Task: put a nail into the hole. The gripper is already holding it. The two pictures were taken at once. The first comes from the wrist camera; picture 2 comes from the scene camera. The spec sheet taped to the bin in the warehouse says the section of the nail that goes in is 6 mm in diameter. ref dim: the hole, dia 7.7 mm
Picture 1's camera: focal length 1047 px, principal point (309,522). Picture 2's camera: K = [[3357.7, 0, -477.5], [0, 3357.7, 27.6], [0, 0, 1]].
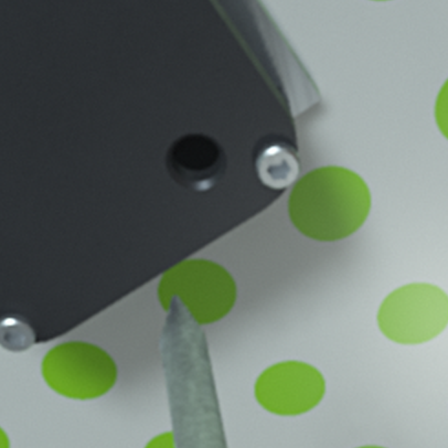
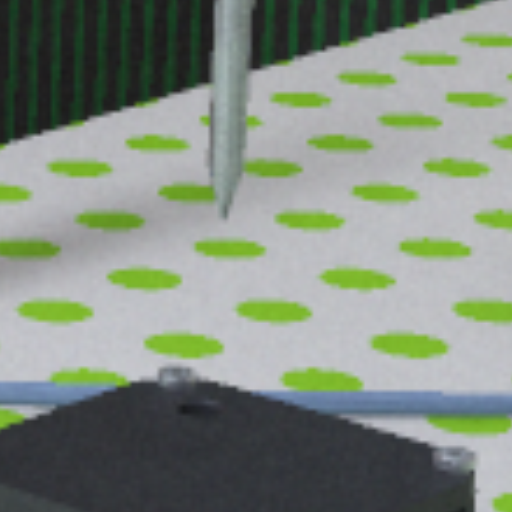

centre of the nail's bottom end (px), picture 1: (175,298)
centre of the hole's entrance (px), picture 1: (196,162)
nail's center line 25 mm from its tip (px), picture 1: (198,429)
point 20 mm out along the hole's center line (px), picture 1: (198,233)
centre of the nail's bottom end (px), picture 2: (223,219)
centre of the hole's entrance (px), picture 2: (200,407)
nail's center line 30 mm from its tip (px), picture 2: (232,38)
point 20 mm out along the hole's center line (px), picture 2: (205,292)
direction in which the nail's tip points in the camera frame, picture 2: [-0.02, 0.99, 0.12]
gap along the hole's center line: 33 mm
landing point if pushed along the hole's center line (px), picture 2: (214,413)
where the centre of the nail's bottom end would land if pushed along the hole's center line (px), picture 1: (175,170)

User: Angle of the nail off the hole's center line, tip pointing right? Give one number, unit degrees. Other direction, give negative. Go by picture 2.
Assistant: 0

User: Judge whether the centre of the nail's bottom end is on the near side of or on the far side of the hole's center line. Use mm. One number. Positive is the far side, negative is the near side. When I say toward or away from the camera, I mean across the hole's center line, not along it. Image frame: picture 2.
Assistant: -3

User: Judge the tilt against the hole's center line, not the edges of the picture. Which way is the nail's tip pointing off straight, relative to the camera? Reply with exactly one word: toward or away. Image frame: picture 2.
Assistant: toward

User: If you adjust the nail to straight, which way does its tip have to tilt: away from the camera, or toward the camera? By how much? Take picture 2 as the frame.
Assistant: Away from the camera, 6 degrees

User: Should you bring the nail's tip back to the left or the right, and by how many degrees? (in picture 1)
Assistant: The right, 6°

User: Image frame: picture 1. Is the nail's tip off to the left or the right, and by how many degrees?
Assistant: The left, 6°
